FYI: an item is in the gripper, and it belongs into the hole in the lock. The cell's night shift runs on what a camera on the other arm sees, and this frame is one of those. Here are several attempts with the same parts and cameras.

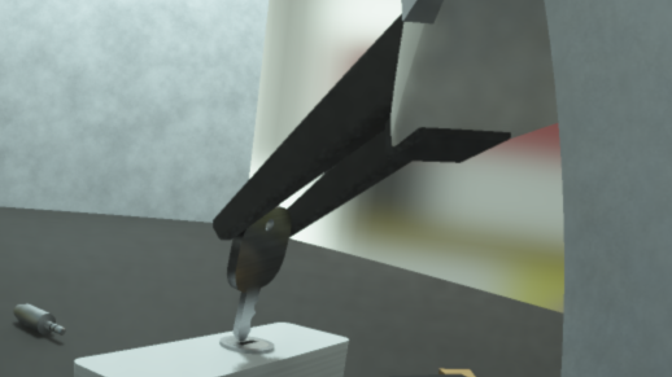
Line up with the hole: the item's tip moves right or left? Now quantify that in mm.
2.1 mm right
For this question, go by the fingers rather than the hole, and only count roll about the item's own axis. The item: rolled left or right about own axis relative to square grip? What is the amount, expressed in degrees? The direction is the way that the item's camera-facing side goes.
1° right
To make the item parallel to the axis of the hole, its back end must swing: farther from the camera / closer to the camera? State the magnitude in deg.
13° farther
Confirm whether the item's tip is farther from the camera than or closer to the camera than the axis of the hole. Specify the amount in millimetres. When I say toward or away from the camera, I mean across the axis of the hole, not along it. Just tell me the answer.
1.4 mm farther
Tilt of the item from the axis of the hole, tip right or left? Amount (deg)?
5° left
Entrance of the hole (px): [247, 342]
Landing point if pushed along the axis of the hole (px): [240, 340]

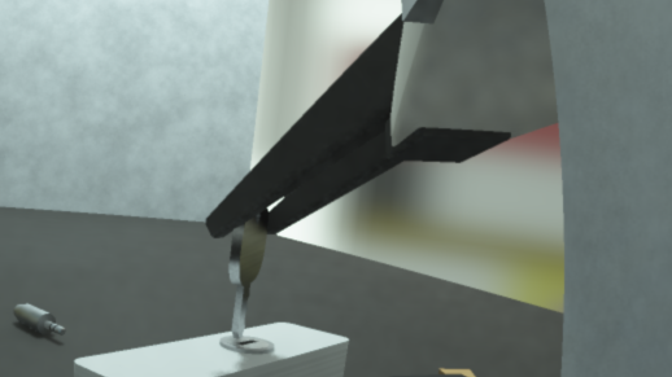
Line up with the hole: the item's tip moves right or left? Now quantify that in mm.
3.3 mm right
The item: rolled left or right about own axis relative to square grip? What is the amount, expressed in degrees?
20° right
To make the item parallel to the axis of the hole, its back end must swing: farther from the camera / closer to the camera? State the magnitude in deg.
4° farther
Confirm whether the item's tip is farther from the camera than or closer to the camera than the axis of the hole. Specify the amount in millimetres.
2.4 mm farther
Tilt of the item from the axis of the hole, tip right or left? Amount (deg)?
1° left
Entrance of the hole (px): [247, 342]
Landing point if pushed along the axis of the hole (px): [237, 339]

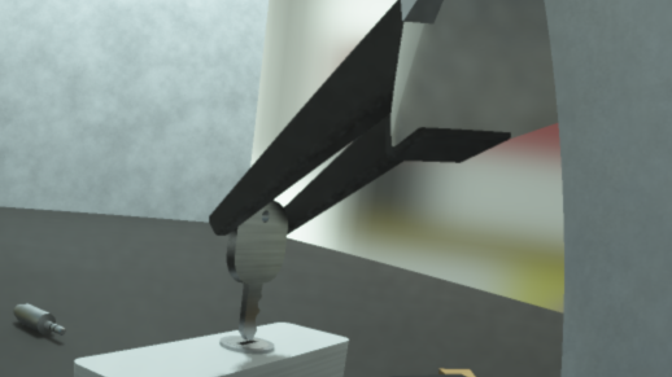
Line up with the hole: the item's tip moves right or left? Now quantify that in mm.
0.0 mm
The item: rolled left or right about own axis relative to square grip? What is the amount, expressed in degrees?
0°
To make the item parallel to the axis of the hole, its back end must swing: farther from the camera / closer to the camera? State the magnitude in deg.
0°
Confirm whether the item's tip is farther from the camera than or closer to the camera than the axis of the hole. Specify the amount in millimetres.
0.0 mm
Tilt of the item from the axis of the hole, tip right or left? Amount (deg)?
0°
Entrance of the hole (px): [247, 342]
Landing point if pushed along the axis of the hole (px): [247, 342]

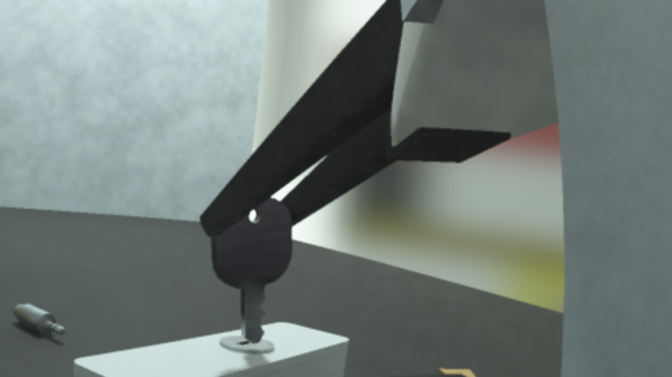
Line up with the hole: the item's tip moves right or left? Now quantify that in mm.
2.2 mm left
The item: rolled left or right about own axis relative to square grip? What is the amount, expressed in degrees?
20° left
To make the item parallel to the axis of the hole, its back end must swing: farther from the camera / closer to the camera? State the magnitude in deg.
7° farther
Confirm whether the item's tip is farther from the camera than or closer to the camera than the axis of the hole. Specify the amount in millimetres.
7.1 mm closer
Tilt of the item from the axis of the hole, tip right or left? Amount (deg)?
7° right
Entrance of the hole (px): [247, 342]
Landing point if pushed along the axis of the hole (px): [253, 348]
